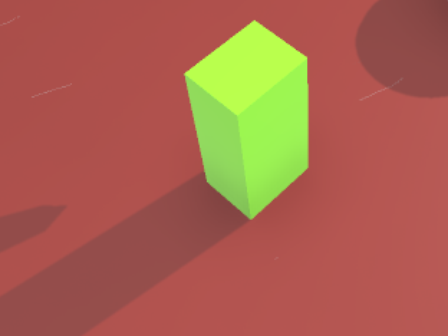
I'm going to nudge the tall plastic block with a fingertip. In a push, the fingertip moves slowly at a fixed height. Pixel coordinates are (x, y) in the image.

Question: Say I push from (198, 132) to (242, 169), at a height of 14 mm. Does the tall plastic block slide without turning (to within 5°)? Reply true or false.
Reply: false
